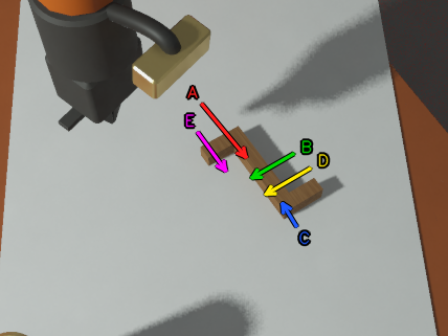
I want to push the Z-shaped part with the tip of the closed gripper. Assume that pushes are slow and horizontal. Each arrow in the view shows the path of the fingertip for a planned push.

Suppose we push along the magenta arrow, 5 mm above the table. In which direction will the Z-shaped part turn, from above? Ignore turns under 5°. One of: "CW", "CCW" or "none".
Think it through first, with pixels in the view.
The push goes from (198, 132) to (225, 170).
In the view, it goes mostly down.
The center of mass is at (260, 171).
The push's line passes left of the center of mass.
Pushing down, left of the center of mass, turns it counterclockwise.
Answer: CCW
